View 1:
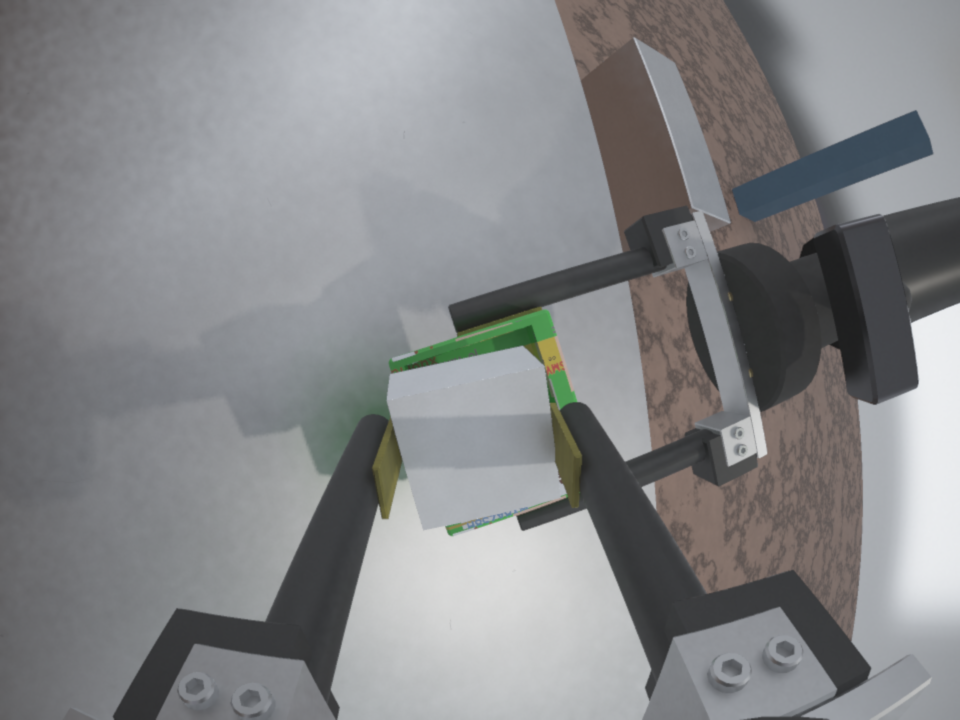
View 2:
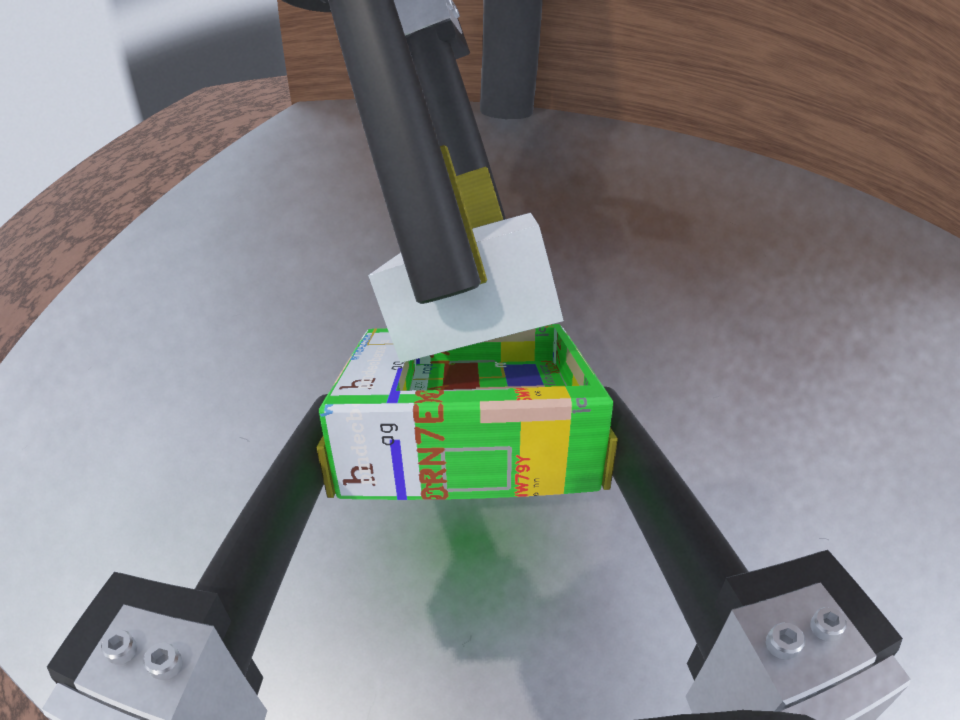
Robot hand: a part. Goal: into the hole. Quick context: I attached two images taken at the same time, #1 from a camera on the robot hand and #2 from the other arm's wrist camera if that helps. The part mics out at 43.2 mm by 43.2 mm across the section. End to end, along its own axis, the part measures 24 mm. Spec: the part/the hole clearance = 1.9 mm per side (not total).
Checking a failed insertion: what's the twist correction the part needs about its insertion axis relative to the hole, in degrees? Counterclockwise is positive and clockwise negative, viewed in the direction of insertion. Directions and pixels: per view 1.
6°

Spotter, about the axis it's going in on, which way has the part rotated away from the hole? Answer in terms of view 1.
Clockwise

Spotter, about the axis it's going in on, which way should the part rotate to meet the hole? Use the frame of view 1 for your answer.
Counterclockwise

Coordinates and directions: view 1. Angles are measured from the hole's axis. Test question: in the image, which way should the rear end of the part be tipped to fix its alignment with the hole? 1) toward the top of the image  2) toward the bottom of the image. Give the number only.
1

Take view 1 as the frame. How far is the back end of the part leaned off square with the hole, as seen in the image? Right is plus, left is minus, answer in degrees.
4°

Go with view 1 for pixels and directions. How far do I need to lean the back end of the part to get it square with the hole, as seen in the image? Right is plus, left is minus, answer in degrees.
-4°

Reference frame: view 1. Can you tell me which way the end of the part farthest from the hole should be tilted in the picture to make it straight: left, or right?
Left

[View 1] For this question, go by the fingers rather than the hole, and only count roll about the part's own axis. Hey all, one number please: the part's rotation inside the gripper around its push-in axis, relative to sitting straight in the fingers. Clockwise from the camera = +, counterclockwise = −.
-7°

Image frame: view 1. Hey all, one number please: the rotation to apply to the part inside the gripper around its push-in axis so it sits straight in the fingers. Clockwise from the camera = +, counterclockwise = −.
7°

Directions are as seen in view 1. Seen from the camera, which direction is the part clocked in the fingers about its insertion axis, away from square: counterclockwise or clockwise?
counterclockwise

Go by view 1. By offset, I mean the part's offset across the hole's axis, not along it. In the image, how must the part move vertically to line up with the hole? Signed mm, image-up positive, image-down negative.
+3.3 mm

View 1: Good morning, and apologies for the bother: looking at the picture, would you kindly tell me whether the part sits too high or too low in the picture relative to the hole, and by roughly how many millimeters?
Too low, by 3.3 mm

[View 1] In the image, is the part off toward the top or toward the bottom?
Bottom

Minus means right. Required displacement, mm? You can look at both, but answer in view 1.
-7.5 mm

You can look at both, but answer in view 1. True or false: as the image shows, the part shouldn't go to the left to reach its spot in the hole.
True

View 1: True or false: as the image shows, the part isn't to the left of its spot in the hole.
False
